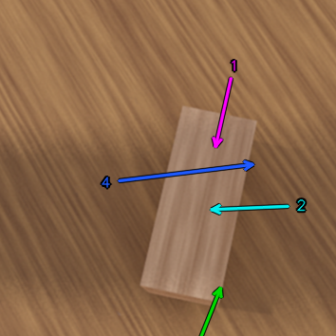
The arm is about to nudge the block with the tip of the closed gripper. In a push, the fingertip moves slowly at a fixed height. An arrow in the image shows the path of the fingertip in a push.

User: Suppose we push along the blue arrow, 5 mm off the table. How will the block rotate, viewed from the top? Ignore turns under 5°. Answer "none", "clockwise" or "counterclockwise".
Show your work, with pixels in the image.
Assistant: The push goes from [119, 180] to [252, 164].
In the image, it goes mostly right.
The center of mass is at [200, 210]. Projected to the push's height, it's at [200, 216].
The push's line passes above the center of mass.
Pushing right, above the center of mass, turns it clockwise.
Answer: clockwise
